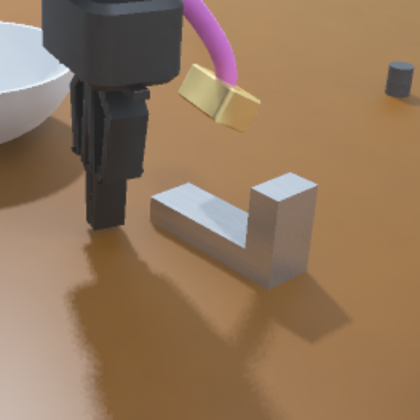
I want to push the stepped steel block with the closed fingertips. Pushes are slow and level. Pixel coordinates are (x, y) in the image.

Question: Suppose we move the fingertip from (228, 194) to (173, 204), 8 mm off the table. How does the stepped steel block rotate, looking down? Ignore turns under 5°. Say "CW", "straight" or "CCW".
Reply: CCW
